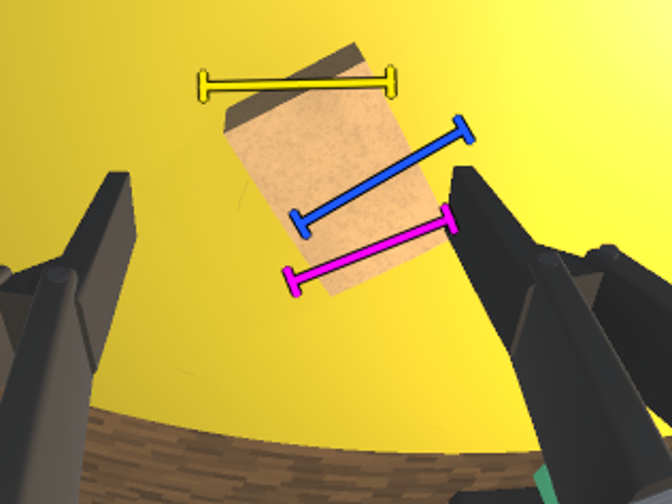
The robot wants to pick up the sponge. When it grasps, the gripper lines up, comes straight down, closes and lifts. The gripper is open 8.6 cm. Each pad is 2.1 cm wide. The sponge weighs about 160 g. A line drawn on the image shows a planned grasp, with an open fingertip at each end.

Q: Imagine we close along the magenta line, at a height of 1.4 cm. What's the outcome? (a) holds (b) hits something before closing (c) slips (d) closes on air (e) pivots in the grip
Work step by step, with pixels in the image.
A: Open fingertips: (291, 281) and (449, 218)
Way in: clear.
The fingers overlap it by 1.5 cm from their tips.
Width at the pads: 6.6 cm
Once gripped, the pads press on it head-on.
Weight: about 160 g
Center of mass: (343, 176), 4.7 cm horizontally from the middle of where it's gripped
The pads can hold that.
Answer: a
